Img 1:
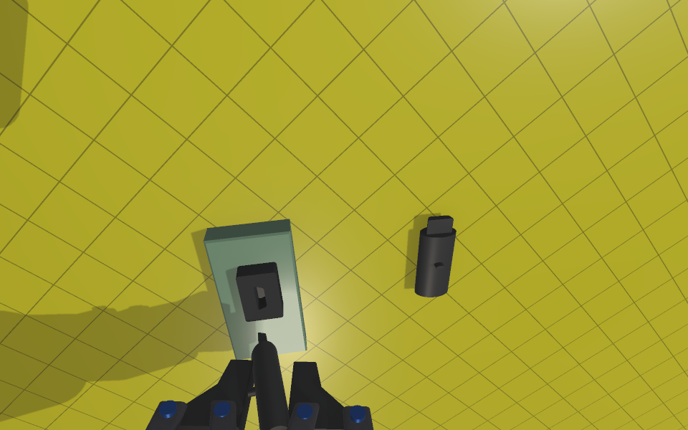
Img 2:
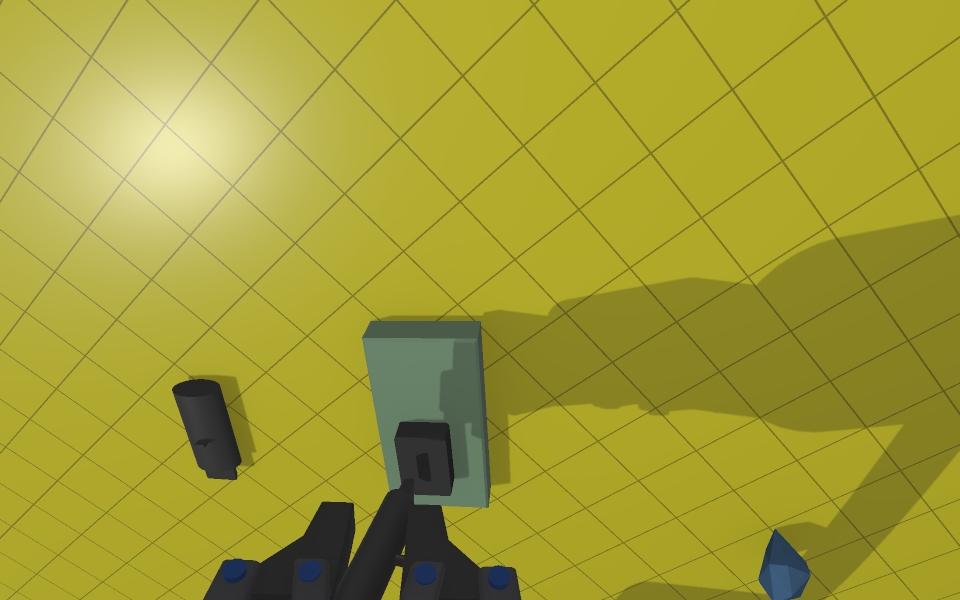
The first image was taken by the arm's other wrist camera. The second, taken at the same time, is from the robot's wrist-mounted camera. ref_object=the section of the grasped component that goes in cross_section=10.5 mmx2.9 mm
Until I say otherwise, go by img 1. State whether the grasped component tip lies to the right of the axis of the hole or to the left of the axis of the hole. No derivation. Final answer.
Right
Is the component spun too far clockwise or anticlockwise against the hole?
clockwise
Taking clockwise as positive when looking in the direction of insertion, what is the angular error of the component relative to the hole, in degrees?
7°
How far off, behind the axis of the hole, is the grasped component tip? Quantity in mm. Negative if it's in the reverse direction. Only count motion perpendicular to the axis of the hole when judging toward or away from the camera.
6.8
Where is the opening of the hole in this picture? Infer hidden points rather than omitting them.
(260, 298)
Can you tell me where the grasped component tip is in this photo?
(262, 342)
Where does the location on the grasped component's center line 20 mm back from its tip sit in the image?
(269, 390)
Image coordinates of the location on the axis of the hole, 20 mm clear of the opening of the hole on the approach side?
(257, 338)
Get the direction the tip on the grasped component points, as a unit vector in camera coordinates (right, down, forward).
[-0.28, -0.49, 0.83]
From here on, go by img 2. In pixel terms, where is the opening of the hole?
(423, 467)
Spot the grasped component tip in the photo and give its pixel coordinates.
(408, 491)
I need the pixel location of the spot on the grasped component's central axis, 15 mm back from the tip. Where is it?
(386, 538)
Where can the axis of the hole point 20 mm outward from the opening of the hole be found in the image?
(409, 524)
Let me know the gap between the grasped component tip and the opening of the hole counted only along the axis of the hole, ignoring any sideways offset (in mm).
15.4
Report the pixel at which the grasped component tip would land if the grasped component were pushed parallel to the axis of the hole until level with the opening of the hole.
(420, 449)
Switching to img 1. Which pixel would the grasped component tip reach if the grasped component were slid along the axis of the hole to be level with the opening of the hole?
(263, 311)
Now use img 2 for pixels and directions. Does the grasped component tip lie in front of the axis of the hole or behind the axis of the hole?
In front
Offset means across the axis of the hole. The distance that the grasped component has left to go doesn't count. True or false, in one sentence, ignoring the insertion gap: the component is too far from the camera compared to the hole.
False, it is not too far from the camera.
